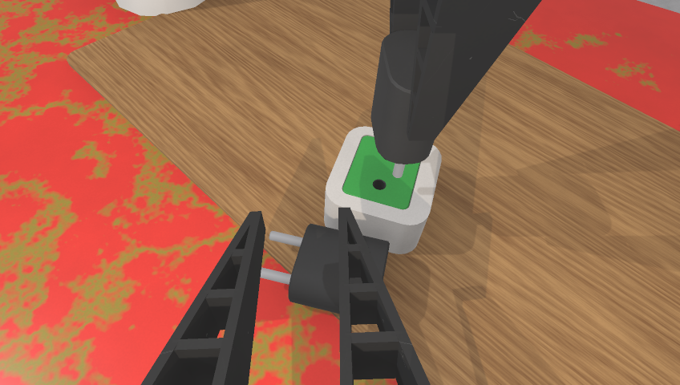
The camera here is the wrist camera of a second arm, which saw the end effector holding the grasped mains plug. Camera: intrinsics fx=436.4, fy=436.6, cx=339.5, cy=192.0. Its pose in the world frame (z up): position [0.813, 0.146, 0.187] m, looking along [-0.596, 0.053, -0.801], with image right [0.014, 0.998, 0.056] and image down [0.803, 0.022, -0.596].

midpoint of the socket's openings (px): (384, 169)
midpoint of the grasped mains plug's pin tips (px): (393, 158)
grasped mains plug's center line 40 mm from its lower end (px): (409, 90)
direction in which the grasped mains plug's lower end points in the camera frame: [-0.05, 0.58, 0.81]
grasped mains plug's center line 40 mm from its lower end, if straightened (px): (410, 89)
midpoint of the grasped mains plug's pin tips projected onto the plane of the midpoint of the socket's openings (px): (389, 175)
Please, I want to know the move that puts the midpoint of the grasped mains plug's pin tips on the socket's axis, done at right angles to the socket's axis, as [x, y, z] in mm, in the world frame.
[-3.3, -2.5, 0.0]
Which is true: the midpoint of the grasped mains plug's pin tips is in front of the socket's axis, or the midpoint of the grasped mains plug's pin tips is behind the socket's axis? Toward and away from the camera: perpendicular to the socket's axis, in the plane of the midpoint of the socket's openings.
in front
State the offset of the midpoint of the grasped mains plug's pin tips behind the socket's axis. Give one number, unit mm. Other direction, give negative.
-2.6
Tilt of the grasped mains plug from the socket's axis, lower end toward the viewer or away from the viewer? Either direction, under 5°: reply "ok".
ok
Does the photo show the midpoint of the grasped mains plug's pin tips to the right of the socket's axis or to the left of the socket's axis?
right
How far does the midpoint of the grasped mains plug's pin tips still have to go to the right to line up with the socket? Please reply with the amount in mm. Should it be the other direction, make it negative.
-3.3
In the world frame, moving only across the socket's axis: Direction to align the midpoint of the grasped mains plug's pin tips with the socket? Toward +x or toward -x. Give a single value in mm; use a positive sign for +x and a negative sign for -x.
-3.3
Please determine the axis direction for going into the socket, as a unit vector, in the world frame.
[0.00, 0.00, -1.00]
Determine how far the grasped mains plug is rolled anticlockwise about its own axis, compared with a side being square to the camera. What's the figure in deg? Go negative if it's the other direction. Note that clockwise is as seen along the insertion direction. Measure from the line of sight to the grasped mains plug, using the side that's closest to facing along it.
18.9
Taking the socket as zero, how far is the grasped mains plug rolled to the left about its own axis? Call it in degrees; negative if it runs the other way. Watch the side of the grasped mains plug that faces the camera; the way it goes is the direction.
-22.1
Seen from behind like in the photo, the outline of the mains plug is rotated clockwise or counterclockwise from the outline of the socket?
counterclockwise
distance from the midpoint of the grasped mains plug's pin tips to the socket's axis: 4.2 mm
